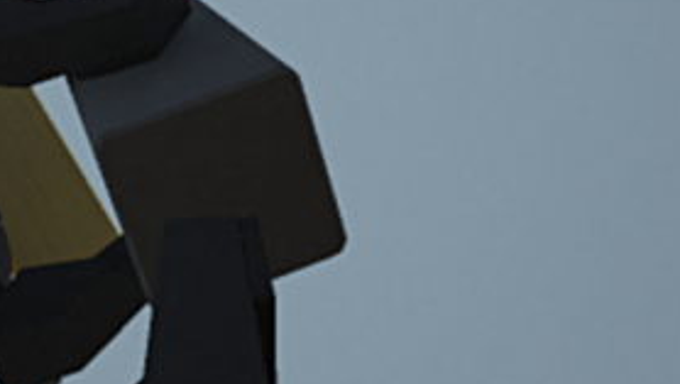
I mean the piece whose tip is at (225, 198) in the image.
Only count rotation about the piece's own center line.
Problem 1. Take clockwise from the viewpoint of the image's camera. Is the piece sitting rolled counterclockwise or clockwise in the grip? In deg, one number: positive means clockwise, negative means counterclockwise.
8

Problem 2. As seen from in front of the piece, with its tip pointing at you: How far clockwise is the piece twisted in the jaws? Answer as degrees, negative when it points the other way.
8

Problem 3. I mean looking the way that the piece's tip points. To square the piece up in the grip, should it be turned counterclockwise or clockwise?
clockwise
